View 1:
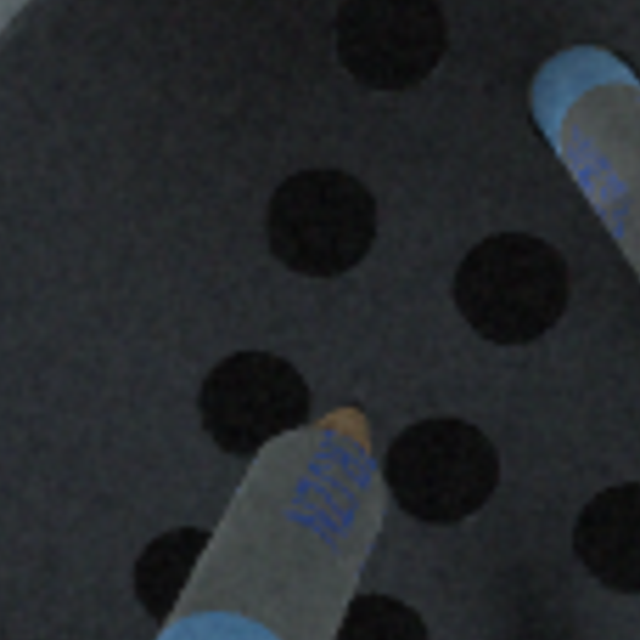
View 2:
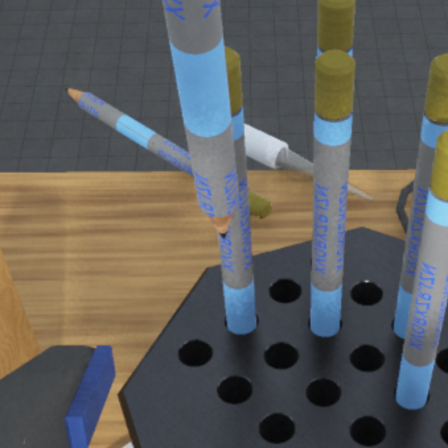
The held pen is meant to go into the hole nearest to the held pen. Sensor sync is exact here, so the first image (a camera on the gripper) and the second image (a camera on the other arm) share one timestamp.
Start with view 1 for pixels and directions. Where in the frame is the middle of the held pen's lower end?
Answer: (357, 406)
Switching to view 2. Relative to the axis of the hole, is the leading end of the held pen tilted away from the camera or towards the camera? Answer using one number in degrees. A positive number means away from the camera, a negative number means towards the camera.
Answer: +14
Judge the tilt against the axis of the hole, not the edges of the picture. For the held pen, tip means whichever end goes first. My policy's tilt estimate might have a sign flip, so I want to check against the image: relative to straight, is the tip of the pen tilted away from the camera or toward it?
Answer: The tip is tilted away from the camera.
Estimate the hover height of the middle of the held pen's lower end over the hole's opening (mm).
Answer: 60.3 mm
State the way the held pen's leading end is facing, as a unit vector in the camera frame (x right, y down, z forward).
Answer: [-0.04, 0.37, 0.93]
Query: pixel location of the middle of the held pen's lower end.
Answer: (223, 236)
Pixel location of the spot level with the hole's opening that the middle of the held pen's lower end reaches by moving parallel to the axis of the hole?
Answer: (238, 388)
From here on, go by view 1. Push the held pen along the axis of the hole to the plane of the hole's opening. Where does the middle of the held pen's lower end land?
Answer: (329, 231)
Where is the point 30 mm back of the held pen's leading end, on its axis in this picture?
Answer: (269, 592)
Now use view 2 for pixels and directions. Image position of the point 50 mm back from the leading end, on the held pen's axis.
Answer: (203, 87)
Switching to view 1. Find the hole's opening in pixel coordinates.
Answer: (321, 223)
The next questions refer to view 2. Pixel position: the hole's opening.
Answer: (235, 389)
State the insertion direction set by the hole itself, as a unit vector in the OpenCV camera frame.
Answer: [-0.02, 0.58, 0.82]
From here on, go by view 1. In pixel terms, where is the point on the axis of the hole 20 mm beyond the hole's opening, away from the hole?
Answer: (327, 270)
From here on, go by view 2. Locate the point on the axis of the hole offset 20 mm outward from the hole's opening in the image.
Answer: (230, 346)
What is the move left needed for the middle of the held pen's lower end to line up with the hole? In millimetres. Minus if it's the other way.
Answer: +1.0
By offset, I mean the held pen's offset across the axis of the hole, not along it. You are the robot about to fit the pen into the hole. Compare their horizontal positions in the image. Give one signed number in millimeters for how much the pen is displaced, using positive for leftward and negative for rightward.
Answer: -1.0 mm
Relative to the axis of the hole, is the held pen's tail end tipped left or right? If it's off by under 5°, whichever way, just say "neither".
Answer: neither
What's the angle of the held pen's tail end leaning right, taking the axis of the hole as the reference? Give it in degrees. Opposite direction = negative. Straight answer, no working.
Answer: -1
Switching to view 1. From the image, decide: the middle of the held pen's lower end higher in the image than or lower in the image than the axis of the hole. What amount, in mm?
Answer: Lower, 0.7 mm
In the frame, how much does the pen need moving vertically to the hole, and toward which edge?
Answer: 0.7 mm, toward the top edge
